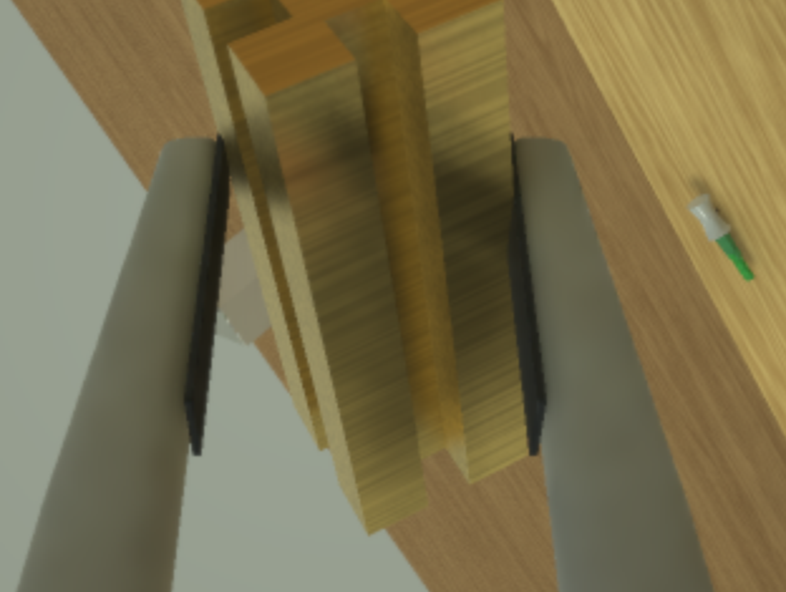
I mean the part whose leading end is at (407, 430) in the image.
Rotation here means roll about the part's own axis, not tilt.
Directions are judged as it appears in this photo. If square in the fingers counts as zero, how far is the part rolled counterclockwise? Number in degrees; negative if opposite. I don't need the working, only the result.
26
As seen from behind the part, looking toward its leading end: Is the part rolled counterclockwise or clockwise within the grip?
Counterclockwise
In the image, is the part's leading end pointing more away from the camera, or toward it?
Away
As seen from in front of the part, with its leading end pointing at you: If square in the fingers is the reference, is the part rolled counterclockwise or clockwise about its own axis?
Clockwise
